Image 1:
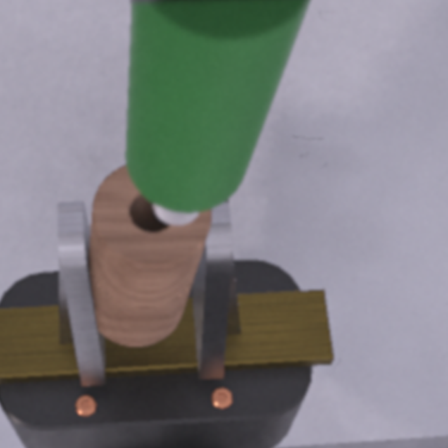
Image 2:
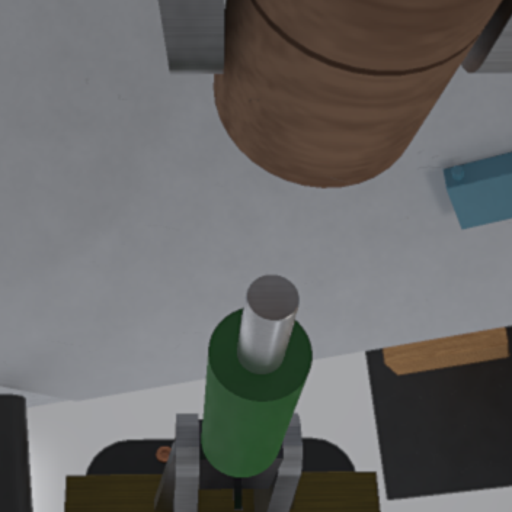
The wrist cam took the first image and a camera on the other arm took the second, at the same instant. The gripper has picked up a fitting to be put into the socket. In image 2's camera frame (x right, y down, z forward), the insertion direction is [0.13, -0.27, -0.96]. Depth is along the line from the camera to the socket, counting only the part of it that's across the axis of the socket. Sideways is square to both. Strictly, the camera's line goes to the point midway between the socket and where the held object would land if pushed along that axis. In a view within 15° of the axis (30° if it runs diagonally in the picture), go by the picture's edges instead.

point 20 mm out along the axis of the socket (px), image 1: (163, 153)
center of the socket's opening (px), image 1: (152, 211)
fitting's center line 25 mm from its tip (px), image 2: (256, 369)
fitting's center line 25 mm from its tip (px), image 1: (191, 134)
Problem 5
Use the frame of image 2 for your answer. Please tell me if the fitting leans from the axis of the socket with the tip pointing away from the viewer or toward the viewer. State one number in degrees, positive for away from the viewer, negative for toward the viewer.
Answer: 6
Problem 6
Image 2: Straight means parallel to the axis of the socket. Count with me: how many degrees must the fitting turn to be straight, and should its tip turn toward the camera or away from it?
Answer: 6 degrees, toward the camera.
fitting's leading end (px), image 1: (177, 203)
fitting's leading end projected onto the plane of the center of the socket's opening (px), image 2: (317, 207)
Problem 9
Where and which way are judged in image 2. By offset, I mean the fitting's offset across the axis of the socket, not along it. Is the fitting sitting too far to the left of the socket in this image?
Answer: No
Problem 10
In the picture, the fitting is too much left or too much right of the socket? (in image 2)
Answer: Too much right
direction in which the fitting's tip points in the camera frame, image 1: [0.01, 0.25, 0.97]
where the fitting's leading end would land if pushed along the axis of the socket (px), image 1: (159, 276)
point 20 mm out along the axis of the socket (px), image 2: (283, 184)
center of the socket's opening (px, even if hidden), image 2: (317, 95)
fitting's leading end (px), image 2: (273, 297)
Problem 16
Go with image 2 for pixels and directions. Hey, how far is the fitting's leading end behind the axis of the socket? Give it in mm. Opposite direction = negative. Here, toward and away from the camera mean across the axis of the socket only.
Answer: -12.1
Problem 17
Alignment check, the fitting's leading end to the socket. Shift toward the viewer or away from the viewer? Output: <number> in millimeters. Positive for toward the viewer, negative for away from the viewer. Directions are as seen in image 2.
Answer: -12.1
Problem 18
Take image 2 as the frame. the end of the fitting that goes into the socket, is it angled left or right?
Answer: left
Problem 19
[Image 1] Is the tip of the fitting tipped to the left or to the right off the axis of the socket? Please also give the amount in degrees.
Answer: 1° right
